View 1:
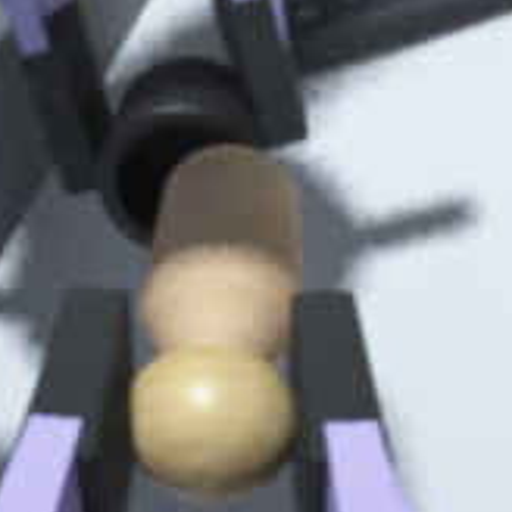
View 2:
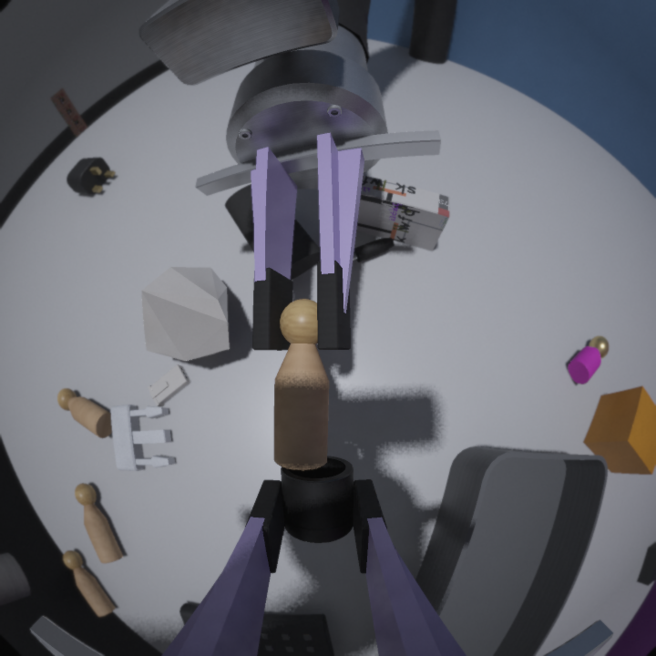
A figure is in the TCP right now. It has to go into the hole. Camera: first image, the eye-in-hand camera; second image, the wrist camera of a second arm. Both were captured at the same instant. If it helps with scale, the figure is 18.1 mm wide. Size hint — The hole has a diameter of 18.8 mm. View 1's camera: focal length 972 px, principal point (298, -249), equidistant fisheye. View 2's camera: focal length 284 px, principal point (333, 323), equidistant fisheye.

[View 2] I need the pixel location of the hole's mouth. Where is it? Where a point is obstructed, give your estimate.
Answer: (317, 466)
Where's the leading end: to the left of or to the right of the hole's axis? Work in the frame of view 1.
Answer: right
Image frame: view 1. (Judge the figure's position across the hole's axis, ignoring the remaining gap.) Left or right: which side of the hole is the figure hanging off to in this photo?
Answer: right
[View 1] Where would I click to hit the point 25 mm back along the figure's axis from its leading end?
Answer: (222, 300)
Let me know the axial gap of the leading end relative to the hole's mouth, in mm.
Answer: 1
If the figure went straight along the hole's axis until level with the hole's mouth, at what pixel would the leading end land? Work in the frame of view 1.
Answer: (231, 201)
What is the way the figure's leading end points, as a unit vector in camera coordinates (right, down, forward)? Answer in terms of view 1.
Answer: [-0.02, -0.02, 1.00]
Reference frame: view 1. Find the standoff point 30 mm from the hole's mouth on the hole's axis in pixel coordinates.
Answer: (167, 299)
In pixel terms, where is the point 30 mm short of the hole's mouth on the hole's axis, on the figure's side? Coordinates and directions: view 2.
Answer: (315, 377)
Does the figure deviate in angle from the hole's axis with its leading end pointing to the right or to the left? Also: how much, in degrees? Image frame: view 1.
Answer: 2° right
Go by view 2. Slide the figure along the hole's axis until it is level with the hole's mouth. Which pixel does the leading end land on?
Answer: (300, 462)
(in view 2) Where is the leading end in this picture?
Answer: (300, 461)
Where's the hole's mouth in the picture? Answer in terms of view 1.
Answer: (183, 186)
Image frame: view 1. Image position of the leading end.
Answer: (231, 203)
